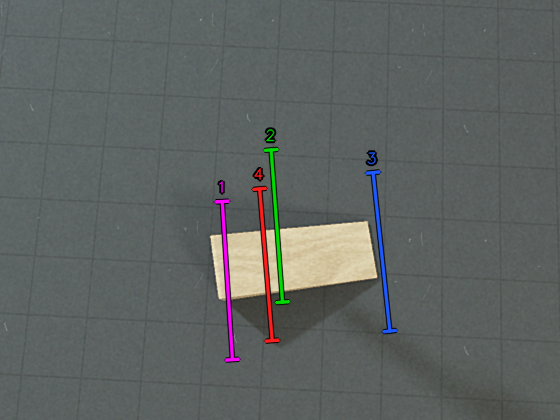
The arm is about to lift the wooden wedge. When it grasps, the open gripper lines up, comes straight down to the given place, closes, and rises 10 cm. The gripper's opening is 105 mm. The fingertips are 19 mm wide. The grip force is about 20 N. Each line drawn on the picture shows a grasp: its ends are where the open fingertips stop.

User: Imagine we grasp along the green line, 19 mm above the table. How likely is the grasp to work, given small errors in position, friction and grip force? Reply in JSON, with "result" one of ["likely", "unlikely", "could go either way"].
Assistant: {"result": "likely"}
